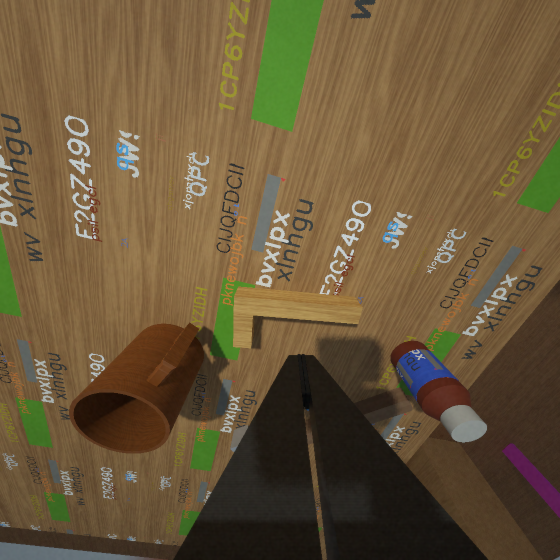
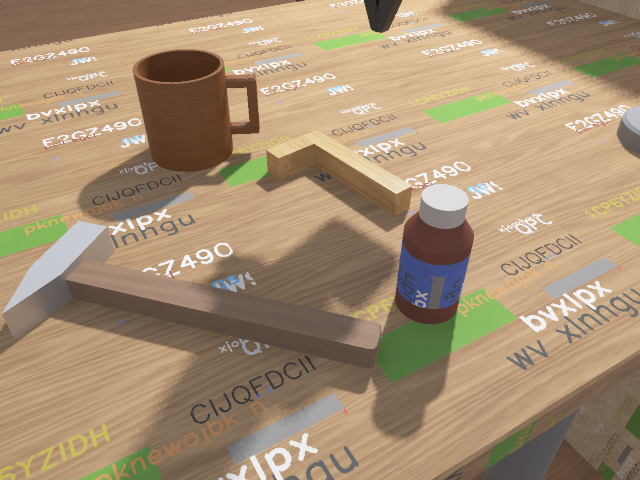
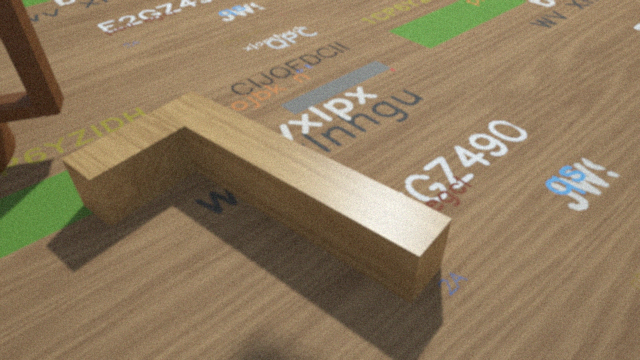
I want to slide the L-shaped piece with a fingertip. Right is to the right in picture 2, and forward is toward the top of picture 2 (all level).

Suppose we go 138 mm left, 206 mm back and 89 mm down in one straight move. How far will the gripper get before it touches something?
All the way
